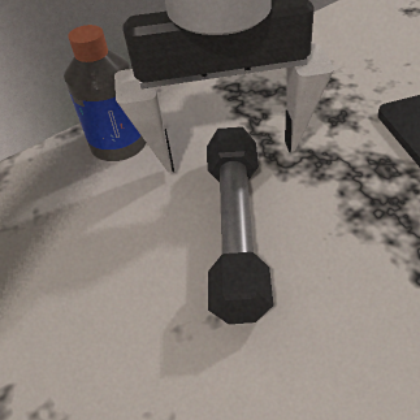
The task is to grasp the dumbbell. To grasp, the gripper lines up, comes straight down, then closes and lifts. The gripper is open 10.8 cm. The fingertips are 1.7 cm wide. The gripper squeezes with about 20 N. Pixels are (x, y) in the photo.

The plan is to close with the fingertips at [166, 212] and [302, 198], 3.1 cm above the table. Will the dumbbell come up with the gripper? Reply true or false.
false
